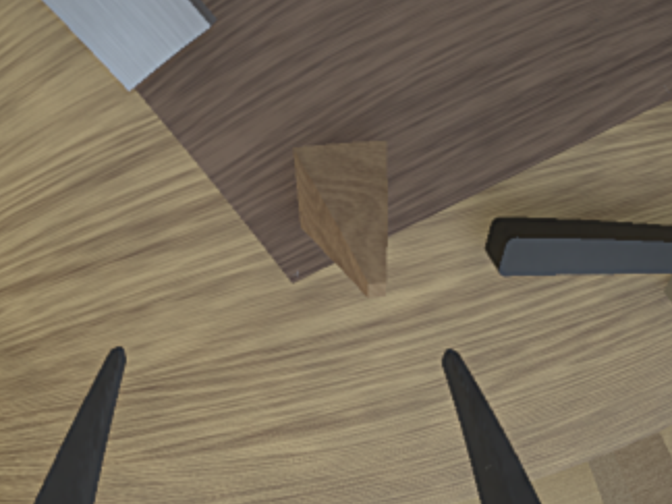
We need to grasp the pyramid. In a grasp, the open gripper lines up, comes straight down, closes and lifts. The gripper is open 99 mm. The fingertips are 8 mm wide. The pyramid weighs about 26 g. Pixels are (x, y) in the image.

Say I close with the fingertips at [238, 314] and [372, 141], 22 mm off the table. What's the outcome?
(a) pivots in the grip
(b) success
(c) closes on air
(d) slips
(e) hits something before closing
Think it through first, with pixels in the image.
Way in: clear.
The fingers overlap it by 41 mm from their tips.
They meet a corner or a slope.
That's too steep for friction to hold.
Answer: d
